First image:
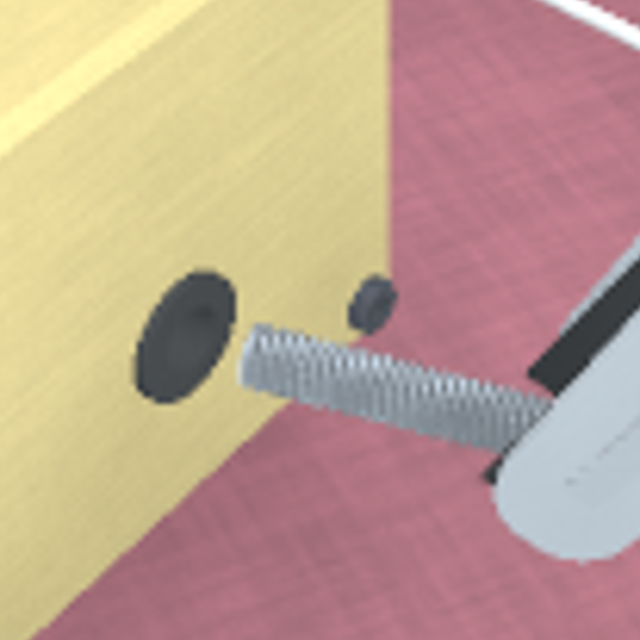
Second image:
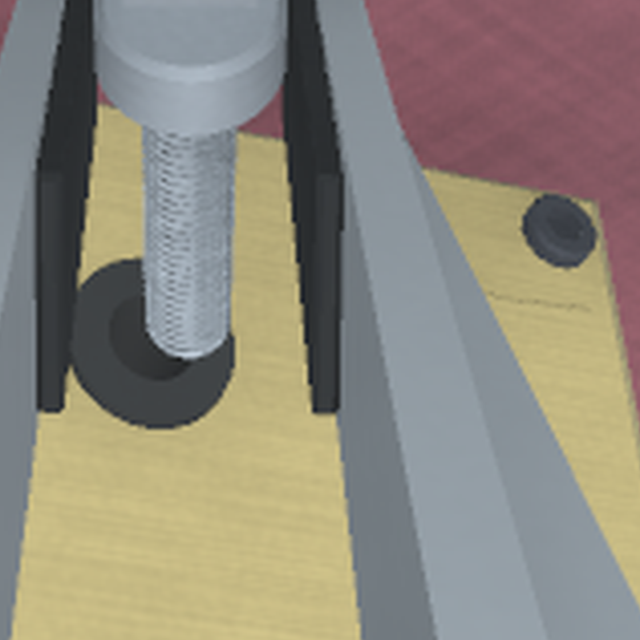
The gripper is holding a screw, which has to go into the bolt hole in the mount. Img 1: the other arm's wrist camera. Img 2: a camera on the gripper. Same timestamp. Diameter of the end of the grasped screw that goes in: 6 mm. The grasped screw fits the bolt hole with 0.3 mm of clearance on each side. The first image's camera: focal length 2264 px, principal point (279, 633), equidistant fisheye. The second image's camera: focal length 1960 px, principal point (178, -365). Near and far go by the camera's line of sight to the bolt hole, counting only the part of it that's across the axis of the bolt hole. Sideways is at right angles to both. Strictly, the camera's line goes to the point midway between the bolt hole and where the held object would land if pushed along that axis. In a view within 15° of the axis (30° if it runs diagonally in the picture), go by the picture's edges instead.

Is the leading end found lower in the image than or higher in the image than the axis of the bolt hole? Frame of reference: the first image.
higher

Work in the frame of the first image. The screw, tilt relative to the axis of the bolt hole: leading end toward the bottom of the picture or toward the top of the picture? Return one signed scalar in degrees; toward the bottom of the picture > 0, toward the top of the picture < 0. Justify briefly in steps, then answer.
Leading end at (250, 355)
20 mm back along its center line: (474, 413)
If it were straight, that would be at (440, 459)
The difference has a component of 57.2 px toward the top of the picture
At about 12.13 px/mm, that's 57.2 / 12.13 = 4.7 mm
Its tail end leans asin(4.7 / 20) = 14° that way, so its leading end points toward the bottom of the picture
Answer: +14

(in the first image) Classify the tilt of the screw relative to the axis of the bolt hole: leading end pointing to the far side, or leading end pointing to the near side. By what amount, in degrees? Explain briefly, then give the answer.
If it were straight, the screw would be seen about 62° from end-on
It's seen about 74° from end-on
Its tail end leans 74 - 62 = 12° to the far side, so its leading end points to the near side
Answer: 12 degrees to the near side

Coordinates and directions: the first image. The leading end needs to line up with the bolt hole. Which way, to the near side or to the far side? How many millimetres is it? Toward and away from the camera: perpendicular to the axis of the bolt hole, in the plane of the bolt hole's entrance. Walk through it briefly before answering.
The first image: leading end at (250, 355), bolt hole at (190, 340)
The second image: leading end at (188, 320), bolt hole at (152, 337)
Let g be the gap along the axis, d the offset away from the first image's camera, and s the offset downward in the first image
s ≈ -1.4 mm
In the first image it looks 5.1 mm out along the axis: 0.87 g + 0.5 d = 5.1
In the second image it looks 1.6 mm across the axis (right is positive): -0.89 d + 0.45 s = 1.6
Solving: g = 7.3 mm, d = -2.5 mm
Answer: 2.5 mm to the far side

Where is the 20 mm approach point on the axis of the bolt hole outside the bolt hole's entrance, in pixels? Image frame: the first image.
(372, 440)

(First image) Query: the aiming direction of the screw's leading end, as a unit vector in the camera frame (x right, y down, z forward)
[-0.93, -0.27, 0.24]

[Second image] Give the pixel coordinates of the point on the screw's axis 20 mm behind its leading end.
(189, 141)

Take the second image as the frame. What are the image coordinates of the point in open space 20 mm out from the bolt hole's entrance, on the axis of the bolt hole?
(242, 180)

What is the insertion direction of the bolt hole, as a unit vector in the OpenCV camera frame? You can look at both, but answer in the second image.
[-0.31, 0.73, 0.61]

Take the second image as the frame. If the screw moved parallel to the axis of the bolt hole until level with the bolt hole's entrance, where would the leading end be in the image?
(156, 373)

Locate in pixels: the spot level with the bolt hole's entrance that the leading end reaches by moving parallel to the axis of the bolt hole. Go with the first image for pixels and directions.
(186, 319)
